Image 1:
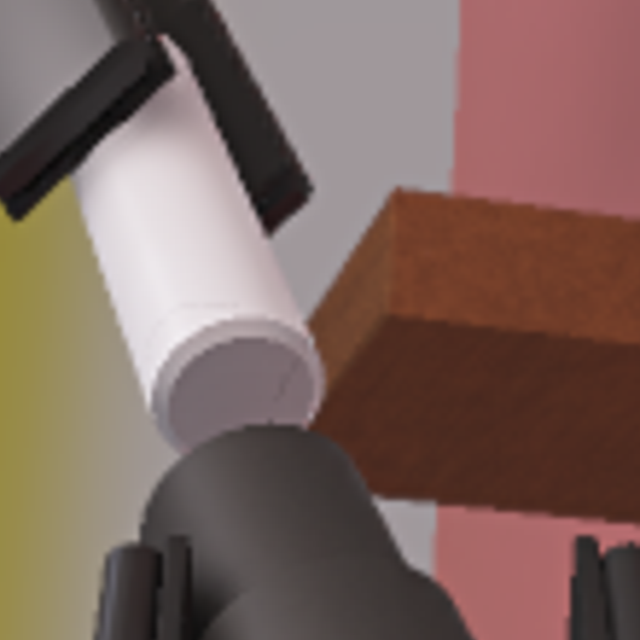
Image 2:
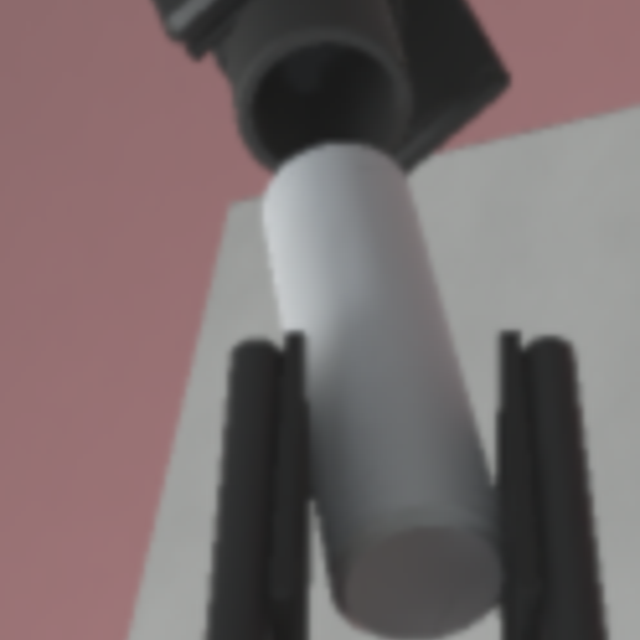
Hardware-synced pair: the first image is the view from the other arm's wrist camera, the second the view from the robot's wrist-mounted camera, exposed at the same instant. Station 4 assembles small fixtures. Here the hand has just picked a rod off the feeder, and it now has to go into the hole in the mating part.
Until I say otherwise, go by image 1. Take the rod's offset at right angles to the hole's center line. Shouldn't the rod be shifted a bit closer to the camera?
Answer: No
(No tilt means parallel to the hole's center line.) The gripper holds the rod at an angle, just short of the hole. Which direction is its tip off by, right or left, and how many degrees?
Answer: Left, 3 degrees
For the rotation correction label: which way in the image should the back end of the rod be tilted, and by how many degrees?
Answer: Left, 3°
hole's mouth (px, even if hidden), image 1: (251, 518)
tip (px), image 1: (241, 400)
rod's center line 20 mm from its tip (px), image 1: (185, 260)
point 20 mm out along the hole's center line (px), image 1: (182, 368)
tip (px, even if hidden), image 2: (336, 202)
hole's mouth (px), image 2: (325, 110)
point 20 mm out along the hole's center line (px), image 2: (350, 221)
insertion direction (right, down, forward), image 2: [-0.12, -0.58, 0.81]
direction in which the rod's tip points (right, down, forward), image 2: [-0.13, -0.61, 0.78]
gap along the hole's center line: 11.1 mm
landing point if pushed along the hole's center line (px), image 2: (323, 142)
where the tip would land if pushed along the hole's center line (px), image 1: (282, 485)
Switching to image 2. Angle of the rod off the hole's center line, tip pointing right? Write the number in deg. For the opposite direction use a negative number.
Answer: 0
